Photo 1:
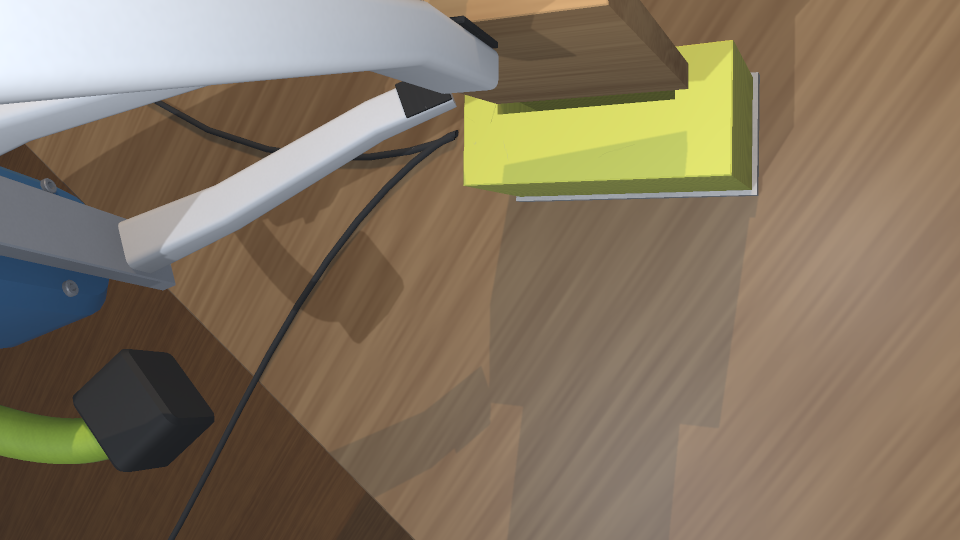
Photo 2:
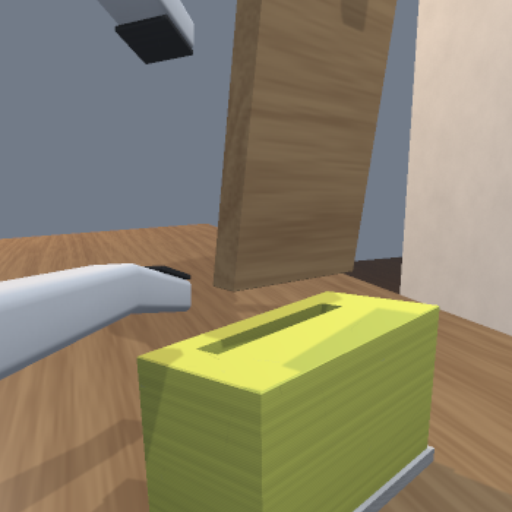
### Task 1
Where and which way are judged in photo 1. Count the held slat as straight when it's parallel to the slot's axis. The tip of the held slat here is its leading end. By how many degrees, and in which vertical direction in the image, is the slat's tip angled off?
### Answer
5° up
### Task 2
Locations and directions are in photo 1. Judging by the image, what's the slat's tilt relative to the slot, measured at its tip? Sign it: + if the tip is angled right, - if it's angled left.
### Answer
-4°
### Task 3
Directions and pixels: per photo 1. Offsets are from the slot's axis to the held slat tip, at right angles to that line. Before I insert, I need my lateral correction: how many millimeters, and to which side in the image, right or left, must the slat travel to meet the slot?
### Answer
6 mm, left
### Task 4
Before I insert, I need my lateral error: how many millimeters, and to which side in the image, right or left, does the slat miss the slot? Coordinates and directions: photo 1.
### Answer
6 mm, right
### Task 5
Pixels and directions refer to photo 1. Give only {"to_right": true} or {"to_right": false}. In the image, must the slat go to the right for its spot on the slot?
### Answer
{"to_right": false}
